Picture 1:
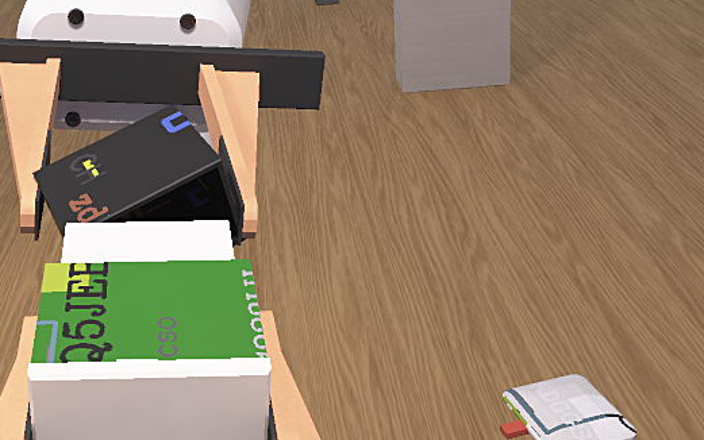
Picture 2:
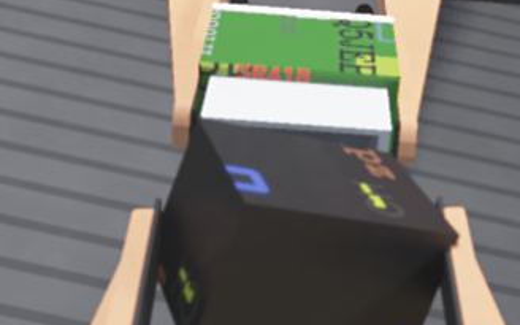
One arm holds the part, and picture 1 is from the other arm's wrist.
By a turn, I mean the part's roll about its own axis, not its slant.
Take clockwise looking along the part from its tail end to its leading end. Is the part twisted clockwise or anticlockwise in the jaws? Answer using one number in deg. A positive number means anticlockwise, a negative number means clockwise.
-21
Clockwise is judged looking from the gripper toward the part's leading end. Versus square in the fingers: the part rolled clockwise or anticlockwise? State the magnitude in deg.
21° clockwise
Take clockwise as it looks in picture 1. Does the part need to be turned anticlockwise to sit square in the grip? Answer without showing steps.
no
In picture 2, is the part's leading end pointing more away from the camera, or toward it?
away
